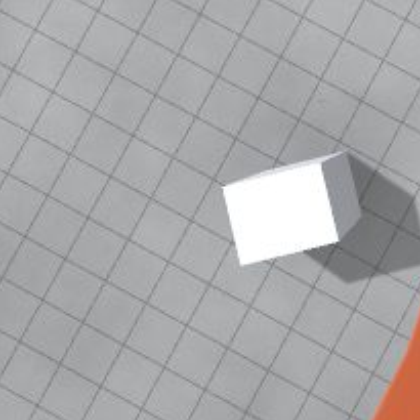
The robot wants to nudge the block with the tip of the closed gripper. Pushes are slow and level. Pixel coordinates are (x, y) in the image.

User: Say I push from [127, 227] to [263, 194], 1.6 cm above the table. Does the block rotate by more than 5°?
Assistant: Yes.
